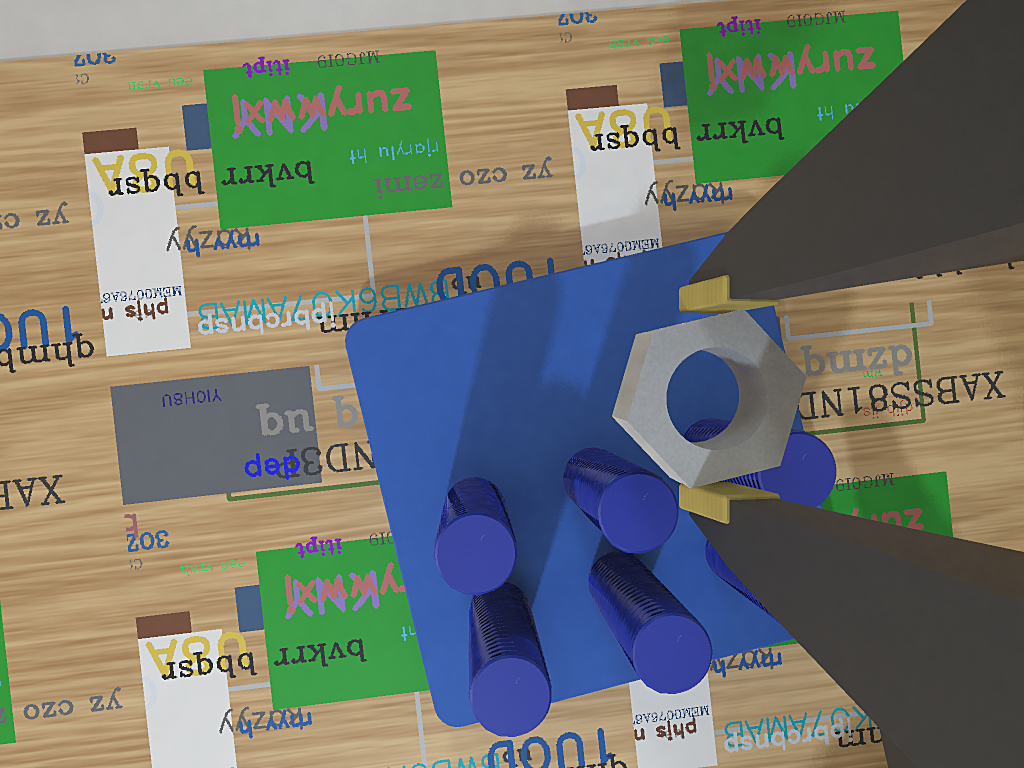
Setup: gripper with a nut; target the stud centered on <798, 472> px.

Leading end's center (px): (693, 395)
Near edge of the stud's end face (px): (761, 465)
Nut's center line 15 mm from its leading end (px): (714, 398)
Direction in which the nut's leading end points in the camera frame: [-0.05, -0.02, 1.00]
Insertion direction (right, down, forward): [-0.05, 0.00, 1.00]
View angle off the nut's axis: 16°
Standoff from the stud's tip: 14.1 mm
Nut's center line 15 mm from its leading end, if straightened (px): (714, 397)
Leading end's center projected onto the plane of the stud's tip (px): (676, 395)
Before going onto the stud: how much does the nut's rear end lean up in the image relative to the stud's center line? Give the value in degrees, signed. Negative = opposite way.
-1
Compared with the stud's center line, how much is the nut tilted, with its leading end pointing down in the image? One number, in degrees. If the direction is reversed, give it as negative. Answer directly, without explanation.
-1
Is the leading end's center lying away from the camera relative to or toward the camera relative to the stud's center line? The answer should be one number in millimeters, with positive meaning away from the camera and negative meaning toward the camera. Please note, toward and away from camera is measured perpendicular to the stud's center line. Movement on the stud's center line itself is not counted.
-32.0
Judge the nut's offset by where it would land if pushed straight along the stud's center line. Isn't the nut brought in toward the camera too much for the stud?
Yes
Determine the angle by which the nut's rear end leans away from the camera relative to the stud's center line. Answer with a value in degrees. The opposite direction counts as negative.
0
